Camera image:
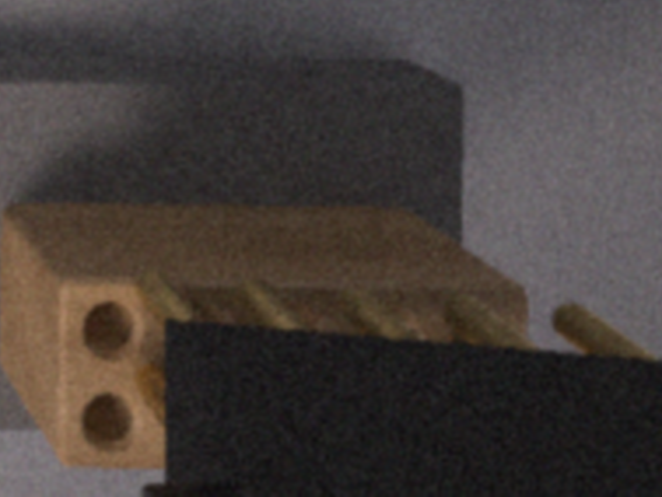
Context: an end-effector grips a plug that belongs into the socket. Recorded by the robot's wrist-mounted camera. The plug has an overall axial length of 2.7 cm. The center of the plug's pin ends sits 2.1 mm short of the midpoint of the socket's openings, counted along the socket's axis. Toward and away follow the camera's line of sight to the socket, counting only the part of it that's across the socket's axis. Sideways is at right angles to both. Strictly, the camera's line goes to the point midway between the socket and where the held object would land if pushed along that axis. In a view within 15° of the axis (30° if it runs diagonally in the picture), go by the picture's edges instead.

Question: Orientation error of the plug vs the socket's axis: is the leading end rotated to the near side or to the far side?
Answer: Far side
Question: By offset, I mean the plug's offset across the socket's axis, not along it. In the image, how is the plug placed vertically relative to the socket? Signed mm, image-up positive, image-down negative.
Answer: +5 mm
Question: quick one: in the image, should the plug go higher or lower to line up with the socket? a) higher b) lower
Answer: b
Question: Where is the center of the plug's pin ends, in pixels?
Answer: (357, 352)
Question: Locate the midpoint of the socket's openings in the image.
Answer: (296, 379)
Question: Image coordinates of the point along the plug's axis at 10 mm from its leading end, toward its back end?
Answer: (476, 469)
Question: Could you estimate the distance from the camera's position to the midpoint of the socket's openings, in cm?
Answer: 11.4 cm
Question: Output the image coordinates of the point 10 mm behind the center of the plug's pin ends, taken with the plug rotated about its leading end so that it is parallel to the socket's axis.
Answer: (493, 471)
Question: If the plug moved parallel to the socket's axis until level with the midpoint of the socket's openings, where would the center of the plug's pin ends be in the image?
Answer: (334, 331)
